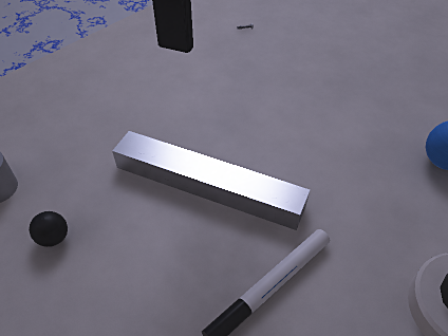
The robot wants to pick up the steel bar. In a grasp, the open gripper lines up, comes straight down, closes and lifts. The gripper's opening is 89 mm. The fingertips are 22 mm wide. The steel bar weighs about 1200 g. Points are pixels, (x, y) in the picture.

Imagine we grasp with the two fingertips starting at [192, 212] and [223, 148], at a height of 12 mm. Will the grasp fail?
No
